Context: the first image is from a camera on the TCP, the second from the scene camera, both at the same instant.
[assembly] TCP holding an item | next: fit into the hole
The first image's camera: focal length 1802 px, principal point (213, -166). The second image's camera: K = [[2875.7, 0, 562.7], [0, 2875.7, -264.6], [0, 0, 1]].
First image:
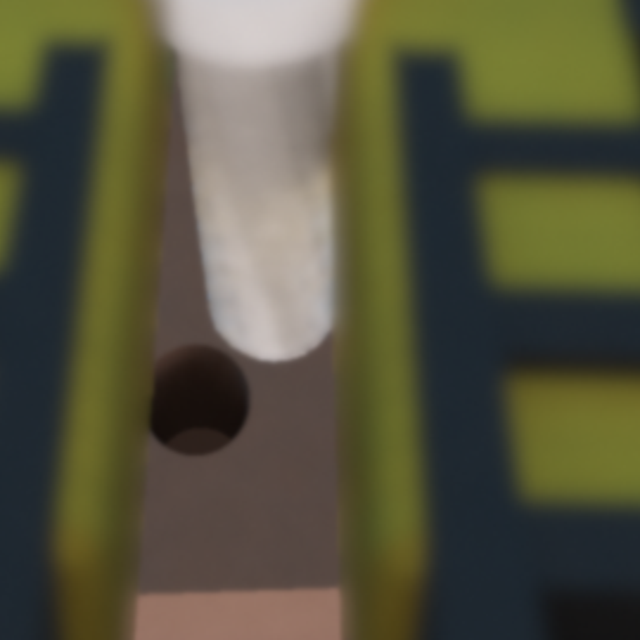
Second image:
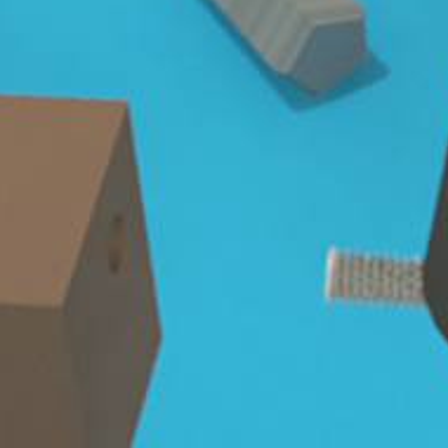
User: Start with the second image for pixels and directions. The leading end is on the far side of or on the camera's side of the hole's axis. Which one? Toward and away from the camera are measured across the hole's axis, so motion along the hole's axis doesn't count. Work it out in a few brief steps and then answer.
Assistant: The second image: leading end at (328, 274), hole at (116, 243)
The first image: leading end at (274, 299), hole at (195, 399)
Let g be the gap along the axis, d the offset away from the second image's camera, and s the offset downward in the second image
s ≈ 2.0 mm
In the second image it looks 22.1 mm out along the axis: 0.97 g + 0.23 d = 22.1
In the first image it looks 4.1 mm out along the axis: 0.23 g + 0.73 d + 0.64 s = 4.1
Solving: g = 23.6 mm, d = -3.6 mm
Answer: Camera's side
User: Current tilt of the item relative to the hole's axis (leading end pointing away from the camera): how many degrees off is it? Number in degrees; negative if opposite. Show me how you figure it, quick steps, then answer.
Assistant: Leading end at (328, 274)
10 mm back along its center line: (423, 283)
If it were straight, that would be at (423, 279)
The difference has a component of 1.1 px away from the camera
At about 1.26 px/mm, that's 1.1 / 1.26 = 0.9 mm
Its tail end leans asin(0.9 / 10) = 5° that way, so its leading end points towards the camera
Answer: -5
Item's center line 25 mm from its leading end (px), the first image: (260, 30)
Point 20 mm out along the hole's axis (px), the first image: (188, 299)
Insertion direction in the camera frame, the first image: [0.01, 0.51, 0.86]
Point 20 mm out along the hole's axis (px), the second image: (301, 253)
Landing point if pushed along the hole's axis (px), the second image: (106, 262)
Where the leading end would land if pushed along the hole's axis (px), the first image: (265, 418)
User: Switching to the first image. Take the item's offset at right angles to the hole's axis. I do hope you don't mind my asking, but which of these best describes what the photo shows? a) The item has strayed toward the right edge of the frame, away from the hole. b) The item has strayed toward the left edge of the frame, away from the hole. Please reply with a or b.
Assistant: a
